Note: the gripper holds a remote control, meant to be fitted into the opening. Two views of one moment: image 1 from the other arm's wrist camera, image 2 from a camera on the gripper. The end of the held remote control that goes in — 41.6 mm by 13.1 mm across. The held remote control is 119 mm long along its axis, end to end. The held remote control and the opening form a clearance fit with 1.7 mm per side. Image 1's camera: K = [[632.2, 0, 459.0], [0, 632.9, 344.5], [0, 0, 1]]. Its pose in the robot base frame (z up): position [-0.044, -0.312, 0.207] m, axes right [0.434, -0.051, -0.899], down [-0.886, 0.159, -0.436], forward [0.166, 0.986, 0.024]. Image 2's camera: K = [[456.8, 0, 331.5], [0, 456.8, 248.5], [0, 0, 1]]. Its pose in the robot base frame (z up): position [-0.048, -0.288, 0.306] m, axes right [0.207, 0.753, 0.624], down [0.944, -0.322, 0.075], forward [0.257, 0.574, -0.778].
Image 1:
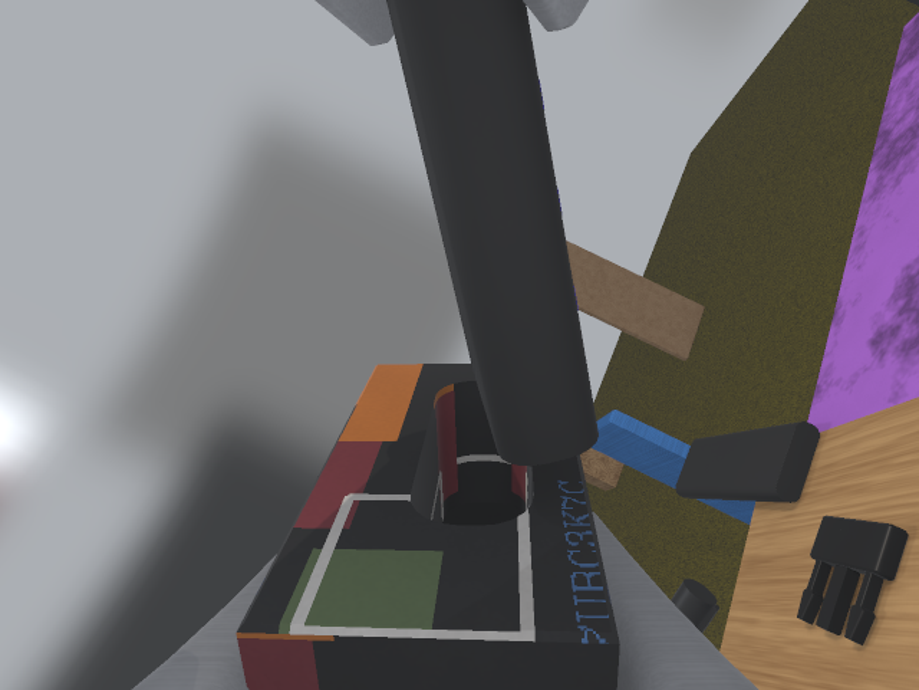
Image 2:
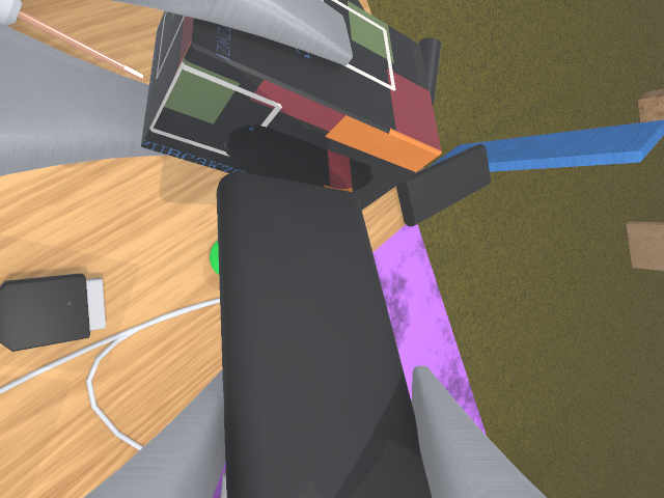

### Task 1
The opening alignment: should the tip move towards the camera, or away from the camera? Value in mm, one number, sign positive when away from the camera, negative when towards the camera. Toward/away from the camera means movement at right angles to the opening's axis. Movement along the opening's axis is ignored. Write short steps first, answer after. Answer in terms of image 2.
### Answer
Image 2: tip at (291, 197), opening at (303, 162)
Image 1: tip at (525, 394), opening at (477, 437)
Let g be the gap along the axis, d the offset away from image 2's camera, and s the offset to the right in image 2
s ≈ -3.9 mm
In image 2 it looks 9.6 mm out along the axis: 0.81 g + 0.58 d + 0.01 s = 9.6
In image 1 it looks 7.5 mm across the axis (right is positive): 0.88 d - 0.48 s = 7.5
Solving: g = 7.3 mm, d = 6.4 mm
So: -6.4

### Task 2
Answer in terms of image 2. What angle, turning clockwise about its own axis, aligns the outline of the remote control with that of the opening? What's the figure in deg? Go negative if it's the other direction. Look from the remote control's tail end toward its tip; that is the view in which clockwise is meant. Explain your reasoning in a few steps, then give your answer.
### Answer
Across its tip, its midline runs from (217, 185) to (355, 208)
Matched to the opening, that would run from (221, 177) to (349, 214)
So it's rolled about 9° counterclockwise
So: 9

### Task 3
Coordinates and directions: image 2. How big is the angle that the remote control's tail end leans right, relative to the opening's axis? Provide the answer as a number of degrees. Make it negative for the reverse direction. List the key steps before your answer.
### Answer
Tip at (291, 197)
50 mm back along its center line: (316, 365)
If it were straight, that would be at (296, 376)
The difference has a component of 20.5 px right
At about 4.31 px/mm, that's 20.5 / 4.31 = 4.8 mm
Its tail end leans asin(4.8 / 50) = 6° that way, so its tip points left
So: 6

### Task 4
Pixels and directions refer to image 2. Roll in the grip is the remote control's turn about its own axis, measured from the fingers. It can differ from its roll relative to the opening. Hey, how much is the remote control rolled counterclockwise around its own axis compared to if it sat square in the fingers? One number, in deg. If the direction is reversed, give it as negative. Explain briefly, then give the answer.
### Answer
Across its tip, its midline runs from (217, 185) to (355, 208)
Square in the fingers, that would run from (217, 208) to (362, 187)
So it's rolled about 26° clockwise
So: -26

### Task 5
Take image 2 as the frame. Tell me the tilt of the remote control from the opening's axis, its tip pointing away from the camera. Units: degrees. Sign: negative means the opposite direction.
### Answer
9

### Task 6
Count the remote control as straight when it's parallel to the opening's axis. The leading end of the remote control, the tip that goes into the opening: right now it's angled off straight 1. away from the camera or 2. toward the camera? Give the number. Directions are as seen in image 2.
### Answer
1
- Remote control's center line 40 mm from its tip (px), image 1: (468, 121)
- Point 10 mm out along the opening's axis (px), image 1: (475, 378)
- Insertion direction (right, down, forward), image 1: [0.03, 0.94, 0.34]
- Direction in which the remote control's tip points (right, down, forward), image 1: [0.22, 0.92, 0.32]
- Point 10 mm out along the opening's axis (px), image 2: (305, 193)
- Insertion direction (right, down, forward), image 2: [-0.06, -0.91, 0.42]
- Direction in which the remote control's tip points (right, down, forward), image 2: [-0.16, -0.82, 0.55]
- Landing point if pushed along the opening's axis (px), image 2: (290, 176)
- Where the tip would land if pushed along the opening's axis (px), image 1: (525, 437)

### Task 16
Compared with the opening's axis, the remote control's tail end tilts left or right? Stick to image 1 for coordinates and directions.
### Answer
Left

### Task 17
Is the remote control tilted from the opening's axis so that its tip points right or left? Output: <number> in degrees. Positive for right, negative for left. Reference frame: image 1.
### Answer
11
